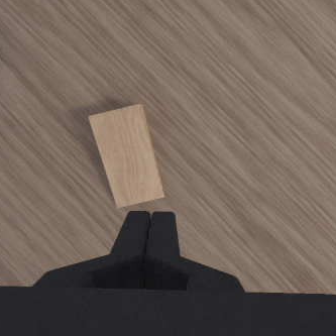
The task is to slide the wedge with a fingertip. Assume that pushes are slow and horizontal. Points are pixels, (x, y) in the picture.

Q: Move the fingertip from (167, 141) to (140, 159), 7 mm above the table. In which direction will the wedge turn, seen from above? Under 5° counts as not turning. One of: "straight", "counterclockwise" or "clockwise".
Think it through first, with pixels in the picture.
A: In the picture, it goes mostly left.
The center of mass is at (125, 145).
The push's line passes below the center of mass.
Pushing left, below the center of mass, turns it clockwise.
Answer: clockwise
